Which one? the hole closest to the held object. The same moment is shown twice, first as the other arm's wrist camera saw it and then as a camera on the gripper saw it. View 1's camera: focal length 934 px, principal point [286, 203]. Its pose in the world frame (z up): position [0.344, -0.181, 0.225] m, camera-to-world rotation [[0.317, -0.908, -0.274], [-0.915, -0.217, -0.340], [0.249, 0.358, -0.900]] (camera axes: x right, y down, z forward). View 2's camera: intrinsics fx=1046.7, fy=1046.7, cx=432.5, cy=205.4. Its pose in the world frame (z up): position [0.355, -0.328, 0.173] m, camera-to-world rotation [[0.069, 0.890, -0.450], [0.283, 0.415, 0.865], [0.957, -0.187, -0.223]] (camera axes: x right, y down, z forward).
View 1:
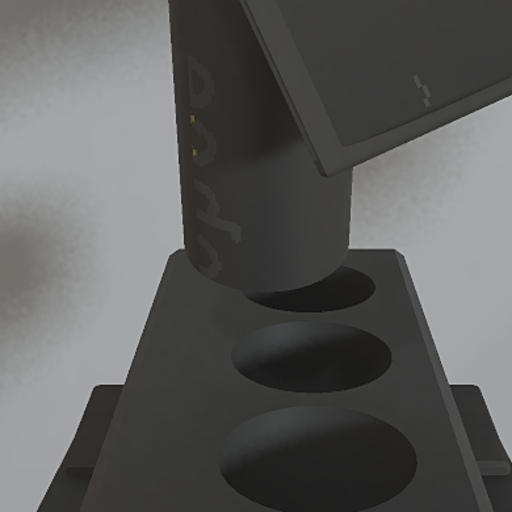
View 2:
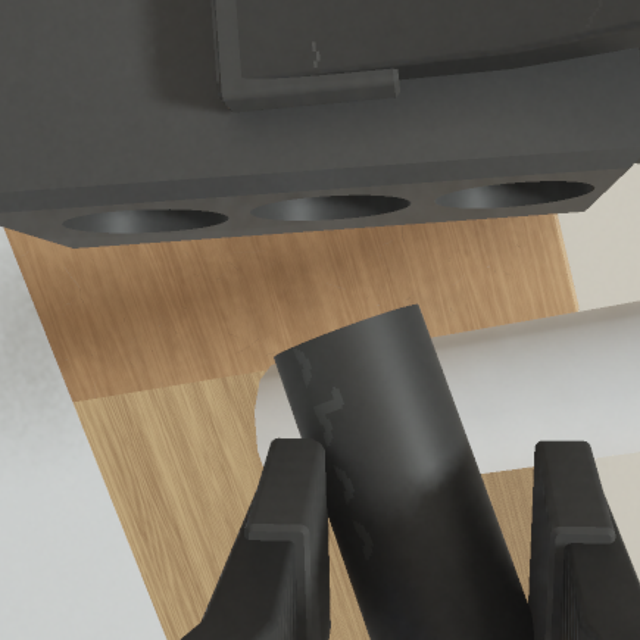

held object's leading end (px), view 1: [266, 240]
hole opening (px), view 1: [311, 354]
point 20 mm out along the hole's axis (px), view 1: [312, 189]
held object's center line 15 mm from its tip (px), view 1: [266, 122]
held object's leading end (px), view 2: [346, 330]
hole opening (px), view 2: [331, 208]
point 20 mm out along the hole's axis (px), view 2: [341, 380]
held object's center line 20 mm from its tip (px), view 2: [403, 491]
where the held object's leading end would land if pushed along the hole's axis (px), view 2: [339, 214]
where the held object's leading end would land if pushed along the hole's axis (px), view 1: [267, 356]
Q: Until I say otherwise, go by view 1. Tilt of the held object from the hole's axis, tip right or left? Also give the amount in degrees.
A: 0°
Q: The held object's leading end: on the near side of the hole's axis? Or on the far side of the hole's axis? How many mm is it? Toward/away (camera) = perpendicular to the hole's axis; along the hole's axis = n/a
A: near side, 1 mm
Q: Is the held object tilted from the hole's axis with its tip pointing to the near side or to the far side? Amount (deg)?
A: far side, 16°
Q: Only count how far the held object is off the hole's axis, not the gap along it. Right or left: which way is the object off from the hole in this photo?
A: It's off to the left.
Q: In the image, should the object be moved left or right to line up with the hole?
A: Right
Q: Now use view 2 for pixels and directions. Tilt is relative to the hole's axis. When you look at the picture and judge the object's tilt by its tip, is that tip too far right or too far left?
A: The tip is too far left.
